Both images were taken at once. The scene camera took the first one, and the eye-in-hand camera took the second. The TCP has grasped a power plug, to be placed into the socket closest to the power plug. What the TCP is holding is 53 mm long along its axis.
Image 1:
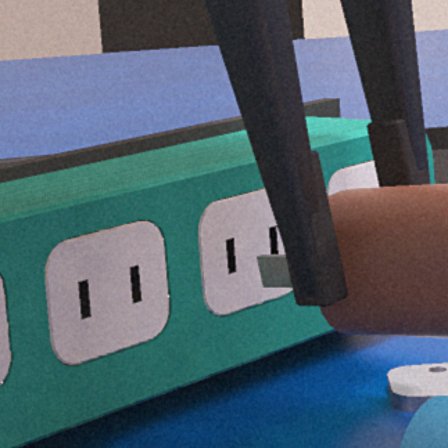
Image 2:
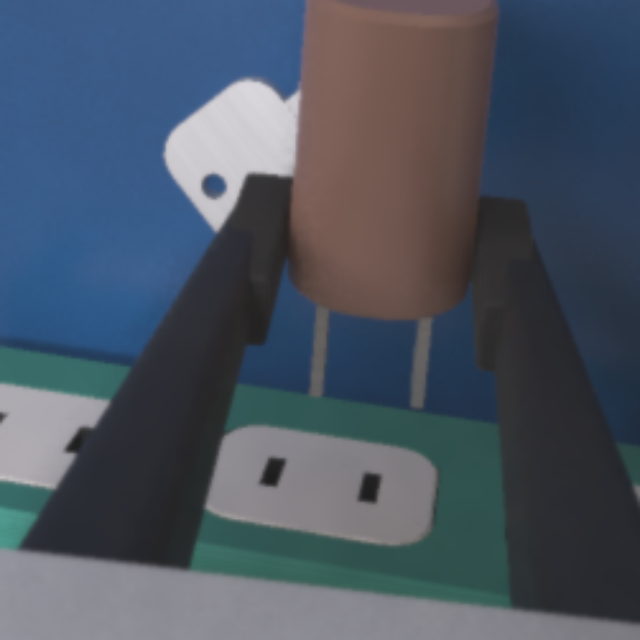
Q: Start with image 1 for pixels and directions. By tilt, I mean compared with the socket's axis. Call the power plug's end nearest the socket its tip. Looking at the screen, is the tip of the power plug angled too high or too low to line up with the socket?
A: Too low
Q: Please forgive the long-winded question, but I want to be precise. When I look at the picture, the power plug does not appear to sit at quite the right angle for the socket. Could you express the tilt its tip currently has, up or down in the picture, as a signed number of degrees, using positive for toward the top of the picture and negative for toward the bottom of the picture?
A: -6.2°
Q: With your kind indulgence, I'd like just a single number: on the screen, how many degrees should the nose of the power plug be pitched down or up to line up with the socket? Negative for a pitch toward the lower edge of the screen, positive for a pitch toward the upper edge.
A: +6.2°
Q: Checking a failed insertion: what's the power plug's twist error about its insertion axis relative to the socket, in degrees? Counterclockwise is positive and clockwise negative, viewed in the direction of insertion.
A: 4.6°
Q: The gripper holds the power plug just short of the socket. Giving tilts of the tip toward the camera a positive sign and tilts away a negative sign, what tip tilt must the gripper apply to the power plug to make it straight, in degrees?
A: +2.1°
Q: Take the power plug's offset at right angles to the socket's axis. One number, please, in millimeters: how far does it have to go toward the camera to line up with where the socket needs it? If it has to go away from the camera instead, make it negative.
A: -4.5 mm
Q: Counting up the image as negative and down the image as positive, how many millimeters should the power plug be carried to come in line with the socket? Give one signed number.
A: -1.6 mm
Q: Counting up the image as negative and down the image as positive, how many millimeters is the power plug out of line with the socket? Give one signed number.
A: +1.6 mm
